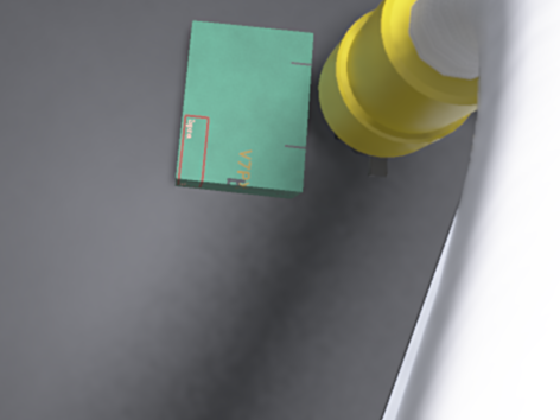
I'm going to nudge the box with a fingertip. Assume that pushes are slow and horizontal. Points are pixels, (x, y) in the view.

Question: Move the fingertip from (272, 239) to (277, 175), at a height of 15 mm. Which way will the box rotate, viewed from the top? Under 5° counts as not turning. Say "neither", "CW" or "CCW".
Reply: CCW
